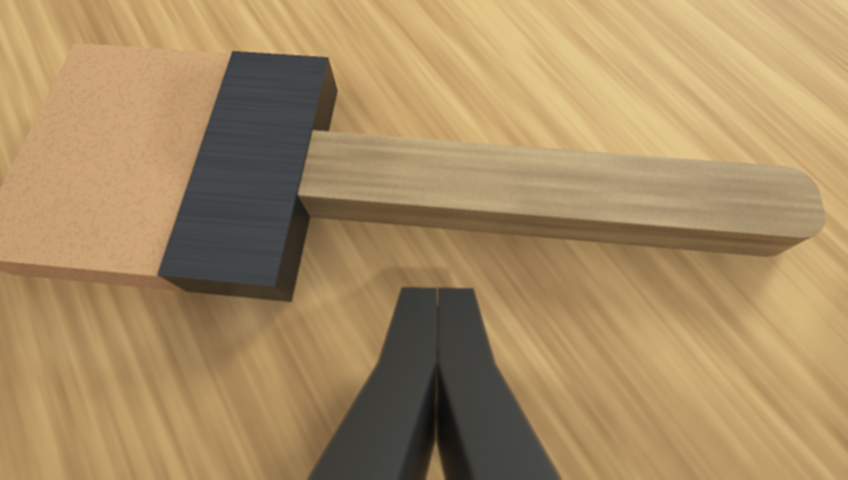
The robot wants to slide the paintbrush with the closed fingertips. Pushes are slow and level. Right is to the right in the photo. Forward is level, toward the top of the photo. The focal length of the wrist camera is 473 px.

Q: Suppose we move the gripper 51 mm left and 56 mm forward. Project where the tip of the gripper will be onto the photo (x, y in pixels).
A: (240, 115)

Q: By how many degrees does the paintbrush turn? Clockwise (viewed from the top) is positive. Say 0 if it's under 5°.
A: 0
